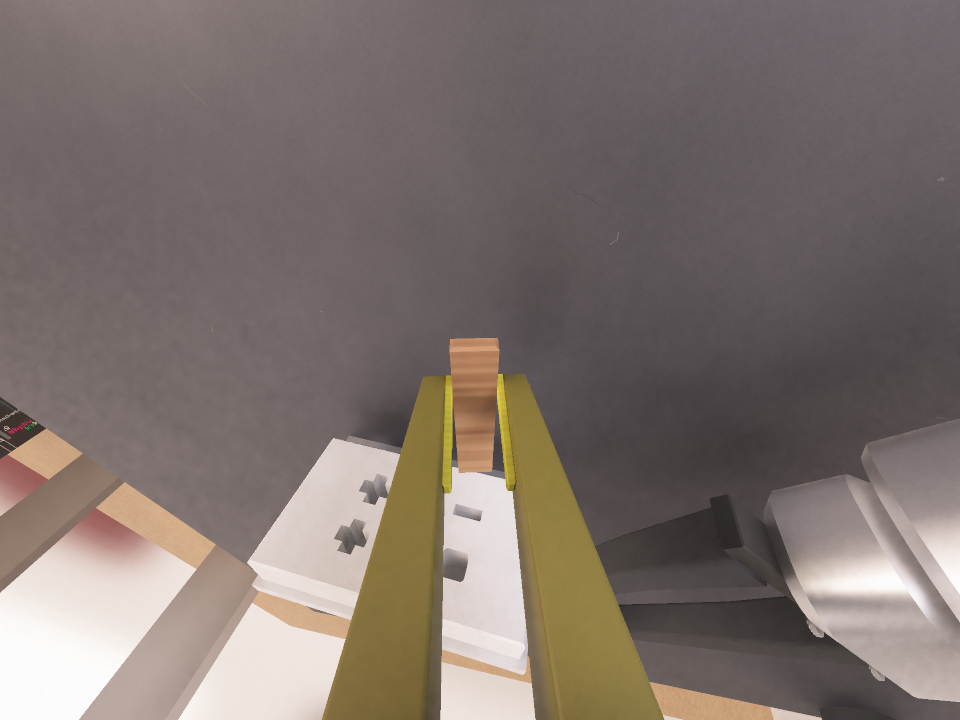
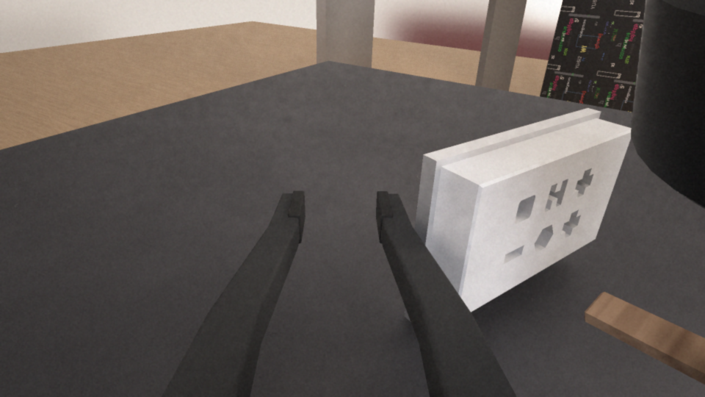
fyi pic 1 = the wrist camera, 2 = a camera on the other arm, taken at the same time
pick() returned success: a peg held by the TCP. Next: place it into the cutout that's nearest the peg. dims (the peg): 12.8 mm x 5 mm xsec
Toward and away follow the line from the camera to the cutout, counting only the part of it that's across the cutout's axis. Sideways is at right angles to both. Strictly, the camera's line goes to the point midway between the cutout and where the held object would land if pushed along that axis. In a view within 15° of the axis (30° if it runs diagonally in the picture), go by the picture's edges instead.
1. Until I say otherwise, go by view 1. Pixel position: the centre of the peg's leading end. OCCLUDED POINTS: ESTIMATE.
(475, 467)

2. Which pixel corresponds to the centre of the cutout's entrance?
(467, 512)

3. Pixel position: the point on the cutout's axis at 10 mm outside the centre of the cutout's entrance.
(468, 501)

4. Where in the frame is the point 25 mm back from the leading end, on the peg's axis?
(474, 430)

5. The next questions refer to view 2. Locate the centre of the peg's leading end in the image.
(592, 305)

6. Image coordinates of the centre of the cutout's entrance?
(513, 254)

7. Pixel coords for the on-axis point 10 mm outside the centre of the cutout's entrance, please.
(533, 266)

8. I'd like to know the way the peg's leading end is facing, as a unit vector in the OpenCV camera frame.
[-0.61, -0.32, 0.73]

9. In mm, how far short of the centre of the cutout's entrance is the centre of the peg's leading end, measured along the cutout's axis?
36.3 mm

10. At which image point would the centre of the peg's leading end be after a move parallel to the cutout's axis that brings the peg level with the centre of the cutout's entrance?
(510, 256)

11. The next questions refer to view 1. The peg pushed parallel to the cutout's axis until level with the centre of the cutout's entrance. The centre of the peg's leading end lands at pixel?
(471, 512)

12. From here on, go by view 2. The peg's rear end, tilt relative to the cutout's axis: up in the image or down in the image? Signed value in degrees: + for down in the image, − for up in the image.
-5

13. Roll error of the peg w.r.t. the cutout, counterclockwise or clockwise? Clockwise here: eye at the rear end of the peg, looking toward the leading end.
counterclockwise

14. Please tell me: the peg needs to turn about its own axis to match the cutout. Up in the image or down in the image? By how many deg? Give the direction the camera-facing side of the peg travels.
16° up

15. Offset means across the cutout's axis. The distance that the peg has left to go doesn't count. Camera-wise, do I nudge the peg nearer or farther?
farther

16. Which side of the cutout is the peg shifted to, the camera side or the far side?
The camera side, 1.2 mm.
